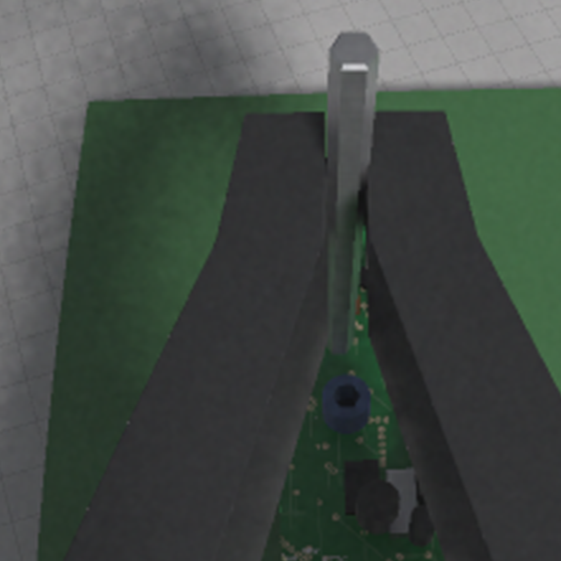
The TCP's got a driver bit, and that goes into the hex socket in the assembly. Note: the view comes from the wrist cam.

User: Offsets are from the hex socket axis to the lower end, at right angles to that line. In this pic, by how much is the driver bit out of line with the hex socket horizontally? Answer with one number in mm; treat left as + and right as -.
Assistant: +1.1 mm
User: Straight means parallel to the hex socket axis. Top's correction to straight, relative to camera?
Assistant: 11.7° away from the camera.
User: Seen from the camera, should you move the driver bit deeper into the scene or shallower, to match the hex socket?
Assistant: Shallower
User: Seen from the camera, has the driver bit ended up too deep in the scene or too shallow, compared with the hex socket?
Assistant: Too deep
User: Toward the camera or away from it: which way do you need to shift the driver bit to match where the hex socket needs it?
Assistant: Toward
